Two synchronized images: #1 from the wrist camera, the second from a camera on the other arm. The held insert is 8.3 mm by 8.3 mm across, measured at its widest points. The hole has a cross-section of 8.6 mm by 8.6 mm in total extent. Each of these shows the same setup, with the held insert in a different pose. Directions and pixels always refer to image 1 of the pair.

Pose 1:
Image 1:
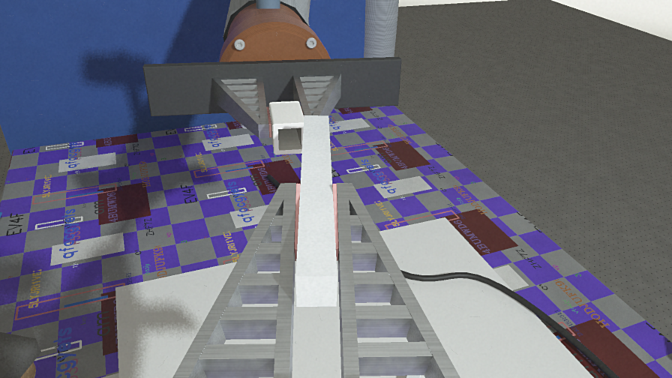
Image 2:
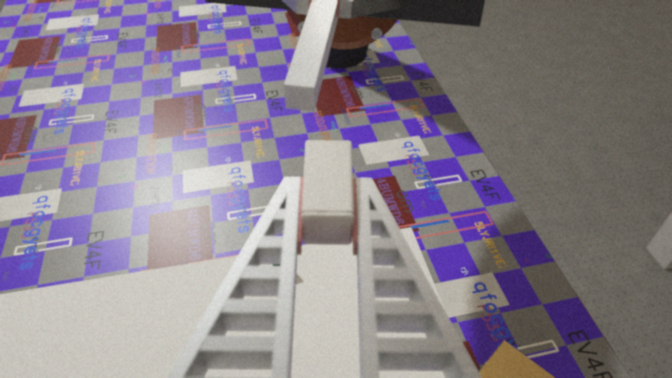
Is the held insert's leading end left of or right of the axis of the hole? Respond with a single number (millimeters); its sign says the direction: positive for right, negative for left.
10.3
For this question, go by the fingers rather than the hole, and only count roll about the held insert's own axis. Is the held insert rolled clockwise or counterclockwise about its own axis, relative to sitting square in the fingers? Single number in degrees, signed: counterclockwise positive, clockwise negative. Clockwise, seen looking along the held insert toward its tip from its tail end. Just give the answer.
0
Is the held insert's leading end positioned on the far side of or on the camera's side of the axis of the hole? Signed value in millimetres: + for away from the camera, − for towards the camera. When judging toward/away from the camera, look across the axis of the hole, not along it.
-7.2
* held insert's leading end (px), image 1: (316, 126)
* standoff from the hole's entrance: 12.7 mm

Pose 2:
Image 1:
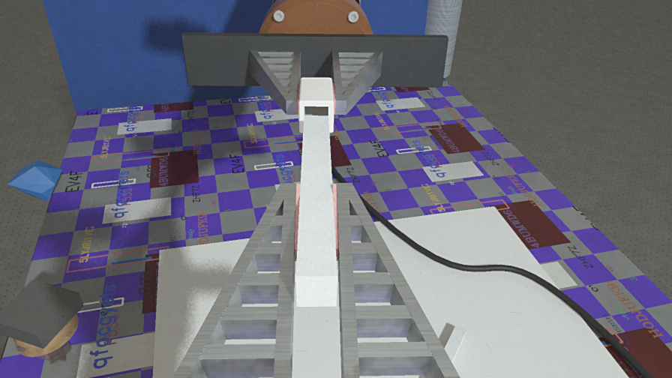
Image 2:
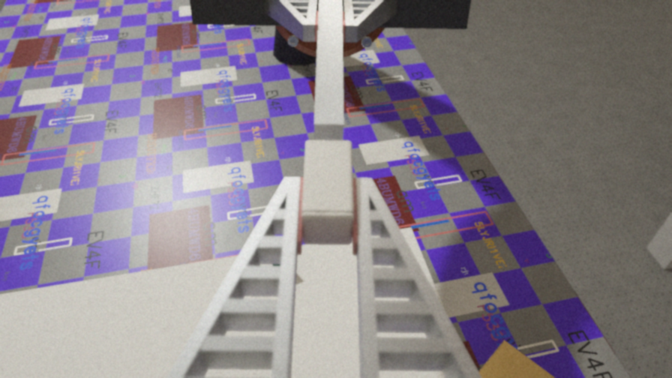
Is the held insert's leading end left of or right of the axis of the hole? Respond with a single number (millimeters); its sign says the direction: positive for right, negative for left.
0.0
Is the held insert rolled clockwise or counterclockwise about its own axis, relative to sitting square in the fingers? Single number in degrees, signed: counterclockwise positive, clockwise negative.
0
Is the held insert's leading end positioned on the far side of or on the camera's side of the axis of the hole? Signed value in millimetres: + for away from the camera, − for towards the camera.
0.0
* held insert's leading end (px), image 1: (316, 126)
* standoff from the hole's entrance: 8.0 mm

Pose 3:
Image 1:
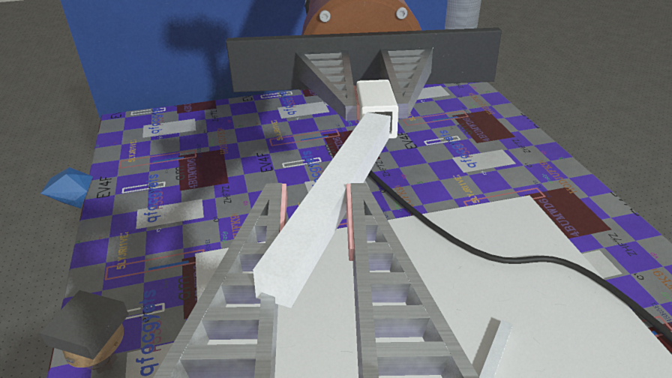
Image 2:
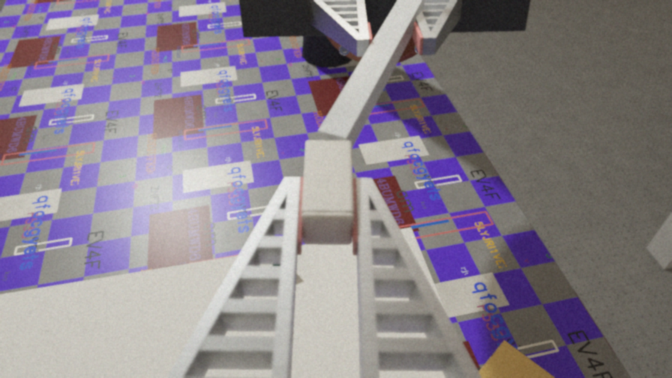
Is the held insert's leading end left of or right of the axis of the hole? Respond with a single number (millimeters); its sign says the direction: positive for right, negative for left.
-0.8
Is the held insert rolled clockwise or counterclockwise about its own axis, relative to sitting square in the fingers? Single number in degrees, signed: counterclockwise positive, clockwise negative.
0
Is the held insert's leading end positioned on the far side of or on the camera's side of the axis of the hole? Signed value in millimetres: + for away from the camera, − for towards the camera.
-1.0
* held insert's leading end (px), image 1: (377, 125)
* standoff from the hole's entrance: 3.2 mm

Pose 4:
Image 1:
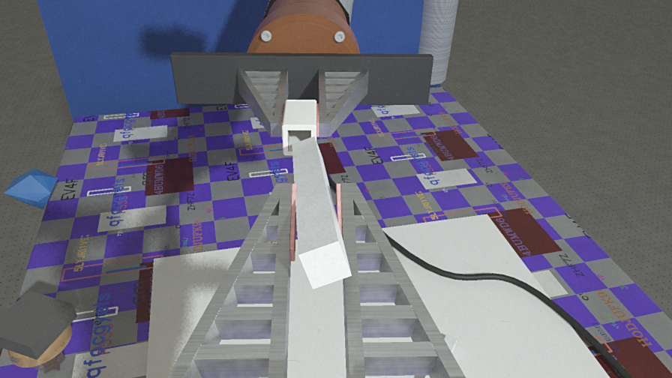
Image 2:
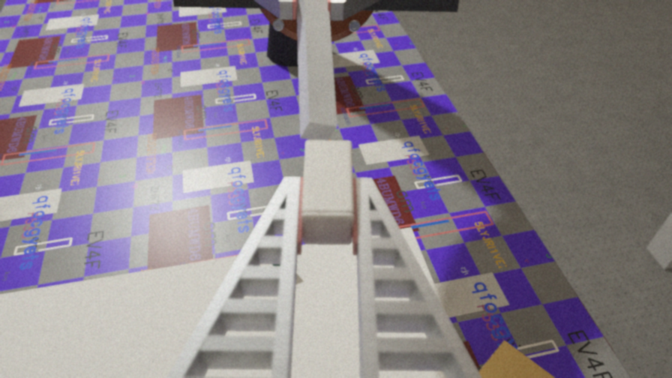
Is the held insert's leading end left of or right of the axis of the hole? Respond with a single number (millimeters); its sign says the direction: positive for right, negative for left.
2.9
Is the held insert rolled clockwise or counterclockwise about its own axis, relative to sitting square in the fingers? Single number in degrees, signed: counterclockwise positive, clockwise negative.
20
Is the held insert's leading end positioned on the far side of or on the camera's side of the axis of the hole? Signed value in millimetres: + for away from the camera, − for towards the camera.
-0.5
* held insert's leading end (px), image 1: (307, 150)
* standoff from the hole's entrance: 8.6 mm

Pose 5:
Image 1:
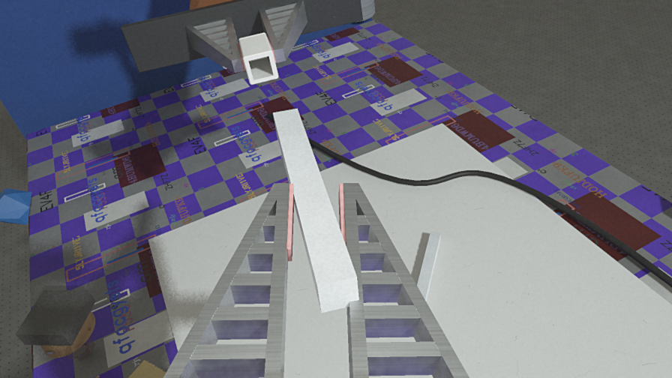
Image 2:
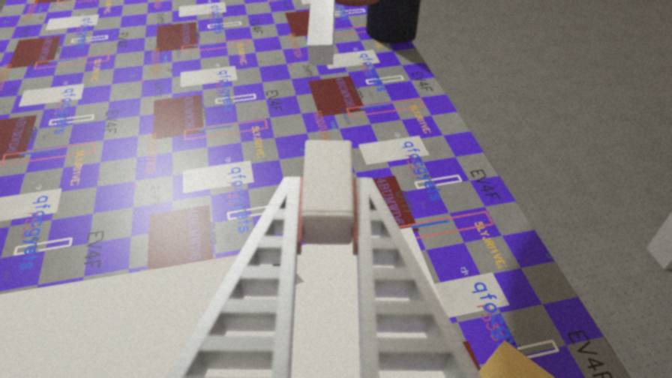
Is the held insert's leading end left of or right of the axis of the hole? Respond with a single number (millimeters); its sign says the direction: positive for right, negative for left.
3.1
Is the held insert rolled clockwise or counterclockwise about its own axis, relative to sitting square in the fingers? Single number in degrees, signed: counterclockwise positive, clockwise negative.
6
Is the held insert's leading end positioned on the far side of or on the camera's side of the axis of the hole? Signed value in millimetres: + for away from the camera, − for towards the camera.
2.2
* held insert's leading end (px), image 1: (286, 121)
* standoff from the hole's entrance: 48.2 mm
